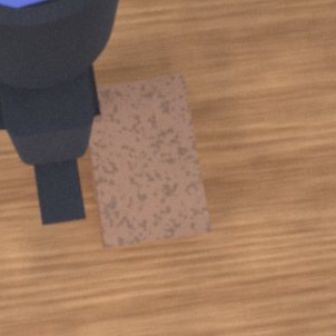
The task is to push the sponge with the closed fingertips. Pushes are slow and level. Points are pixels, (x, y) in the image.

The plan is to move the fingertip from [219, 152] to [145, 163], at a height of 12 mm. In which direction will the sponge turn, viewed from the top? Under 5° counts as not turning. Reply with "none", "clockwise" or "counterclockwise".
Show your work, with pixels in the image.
In the image, it goes mostly left.
The center of mass is at [142, 163].
The push's line passes through the center of mass.
Pushing left, through the center of mass, slides it with almost no turn.
Answer: none
